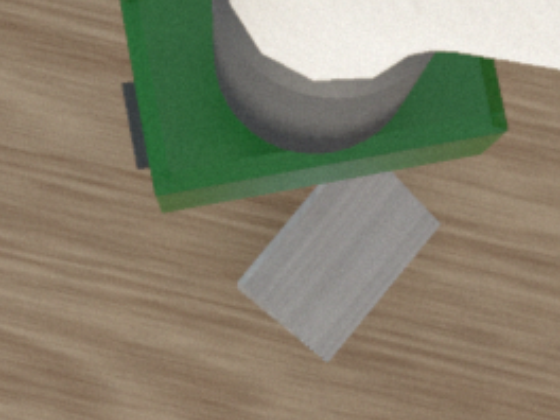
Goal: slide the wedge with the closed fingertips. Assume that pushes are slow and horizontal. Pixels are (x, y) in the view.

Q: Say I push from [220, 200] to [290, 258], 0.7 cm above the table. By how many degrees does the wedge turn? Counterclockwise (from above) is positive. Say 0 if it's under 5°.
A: 30

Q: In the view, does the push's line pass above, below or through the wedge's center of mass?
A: Below it

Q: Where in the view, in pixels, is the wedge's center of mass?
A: [328, 243]
